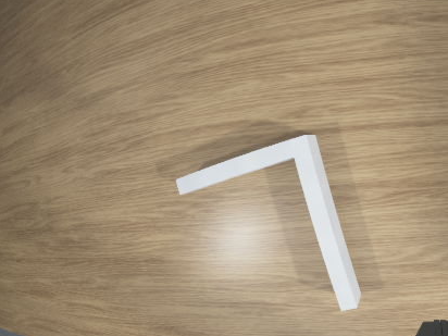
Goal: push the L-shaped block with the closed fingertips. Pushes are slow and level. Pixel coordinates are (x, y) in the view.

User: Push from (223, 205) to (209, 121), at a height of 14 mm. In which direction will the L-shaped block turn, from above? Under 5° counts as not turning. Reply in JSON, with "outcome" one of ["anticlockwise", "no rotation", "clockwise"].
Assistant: {"outcome": "clockwise"}
